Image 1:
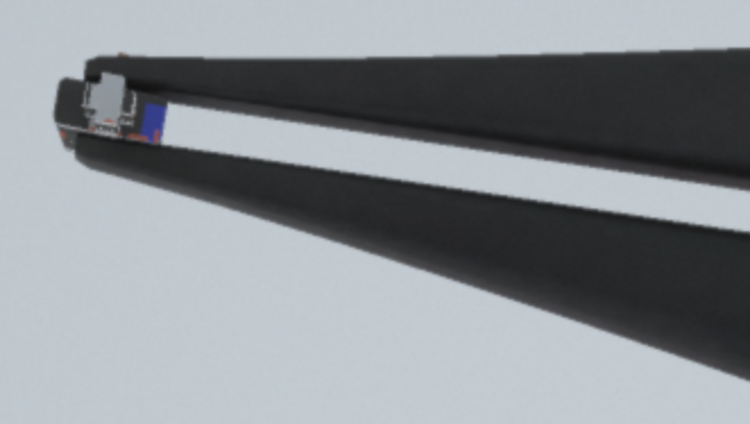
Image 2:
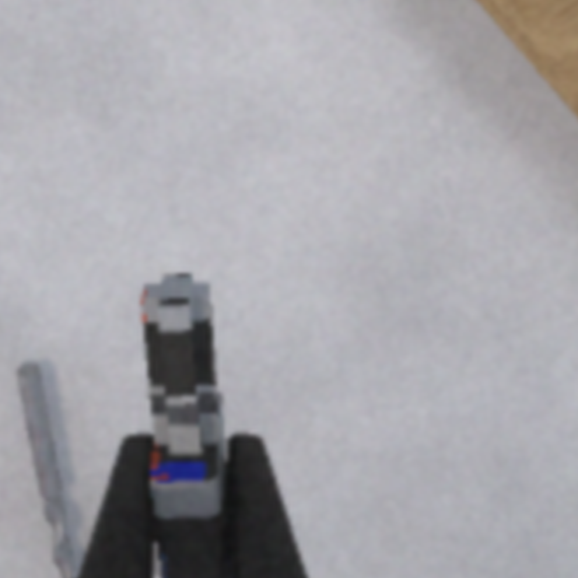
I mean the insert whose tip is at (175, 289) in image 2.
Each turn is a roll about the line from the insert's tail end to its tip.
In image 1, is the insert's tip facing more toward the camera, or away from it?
Toward
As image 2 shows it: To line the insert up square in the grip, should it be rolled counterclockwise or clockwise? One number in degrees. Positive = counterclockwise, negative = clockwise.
3
